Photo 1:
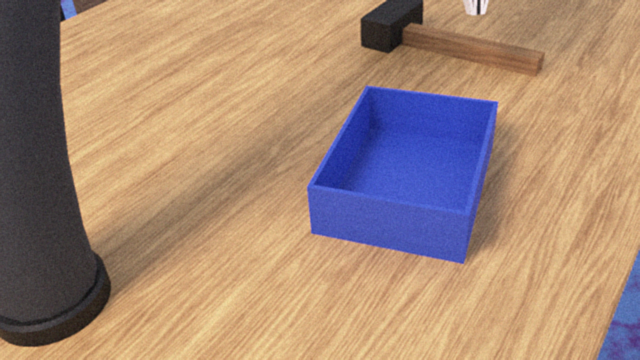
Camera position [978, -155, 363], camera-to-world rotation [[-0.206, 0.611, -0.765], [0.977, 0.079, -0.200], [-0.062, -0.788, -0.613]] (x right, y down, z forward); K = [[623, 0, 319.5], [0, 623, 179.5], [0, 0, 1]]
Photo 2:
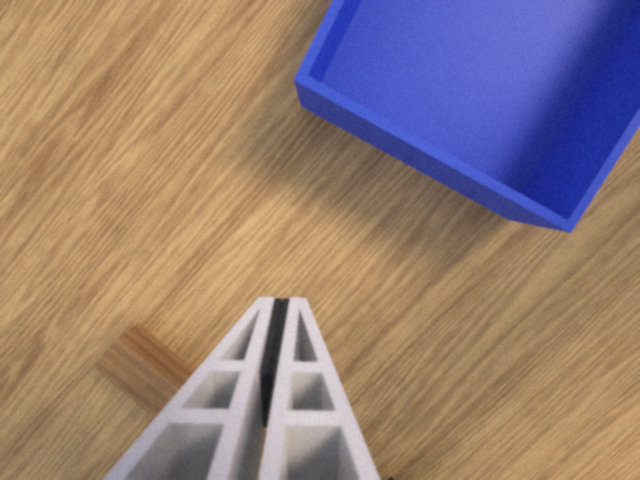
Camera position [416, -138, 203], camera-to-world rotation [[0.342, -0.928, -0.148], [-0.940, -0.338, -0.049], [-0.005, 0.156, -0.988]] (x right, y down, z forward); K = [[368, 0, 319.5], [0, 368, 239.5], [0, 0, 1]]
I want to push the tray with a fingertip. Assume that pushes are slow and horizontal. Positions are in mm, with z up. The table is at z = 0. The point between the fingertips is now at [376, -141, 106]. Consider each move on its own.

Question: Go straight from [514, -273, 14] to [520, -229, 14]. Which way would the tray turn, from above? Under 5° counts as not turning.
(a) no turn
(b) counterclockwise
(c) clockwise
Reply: a

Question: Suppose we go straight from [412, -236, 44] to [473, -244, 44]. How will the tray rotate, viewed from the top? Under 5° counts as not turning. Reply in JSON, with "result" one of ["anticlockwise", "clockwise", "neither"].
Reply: {"result": "anticlockwise"}

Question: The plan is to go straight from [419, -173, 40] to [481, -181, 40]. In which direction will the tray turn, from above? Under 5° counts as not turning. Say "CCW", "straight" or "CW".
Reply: straight

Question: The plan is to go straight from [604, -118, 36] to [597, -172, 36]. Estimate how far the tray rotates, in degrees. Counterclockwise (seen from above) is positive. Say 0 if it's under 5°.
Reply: -22

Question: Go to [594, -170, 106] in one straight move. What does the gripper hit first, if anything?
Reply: Nothing

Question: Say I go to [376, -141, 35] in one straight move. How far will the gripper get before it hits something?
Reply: All the way
